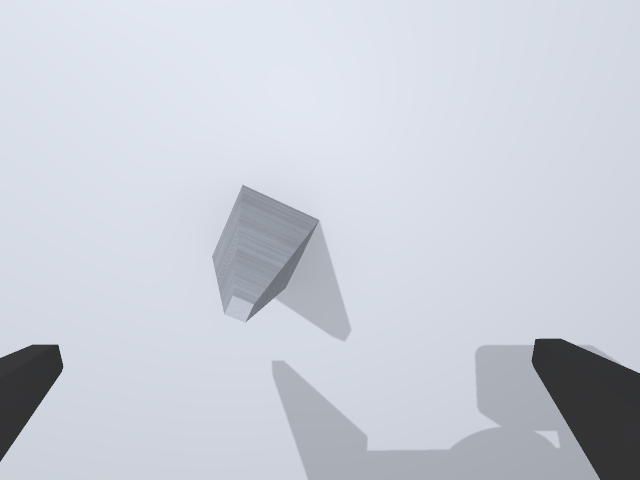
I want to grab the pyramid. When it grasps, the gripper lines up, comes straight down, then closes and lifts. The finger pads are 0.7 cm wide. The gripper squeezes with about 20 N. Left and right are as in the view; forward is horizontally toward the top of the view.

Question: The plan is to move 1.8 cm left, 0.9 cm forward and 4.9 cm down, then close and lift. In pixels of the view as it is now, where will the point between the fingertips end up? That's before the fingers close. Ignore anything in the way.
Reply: (250, 247)

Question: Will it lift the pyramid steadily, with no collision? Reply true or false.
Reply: false
